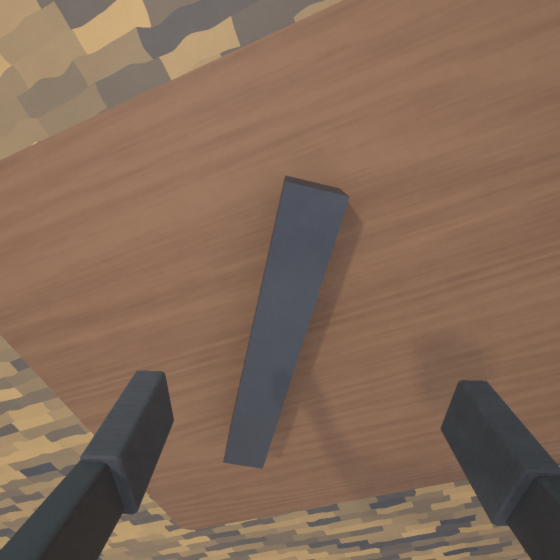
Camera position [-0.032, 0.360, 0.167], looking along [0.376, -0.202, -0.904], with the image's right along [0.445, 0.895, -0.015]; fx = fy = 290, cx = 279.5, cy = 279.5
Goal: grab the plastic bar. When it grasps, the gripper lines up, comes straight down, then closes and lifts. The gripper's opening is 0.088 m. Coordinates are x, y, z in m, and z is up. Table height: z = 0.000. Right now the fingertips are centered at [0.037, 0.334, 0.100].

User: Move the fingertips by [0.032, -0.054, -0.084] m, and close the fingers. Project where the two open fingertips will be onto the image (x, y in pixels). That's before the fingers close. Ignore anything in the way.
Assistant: [177, 354] and [310, 358]

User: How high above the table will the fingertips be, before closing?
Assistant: 0.017 m

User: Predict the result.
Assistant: It's held firmly, and lifts cleanly.
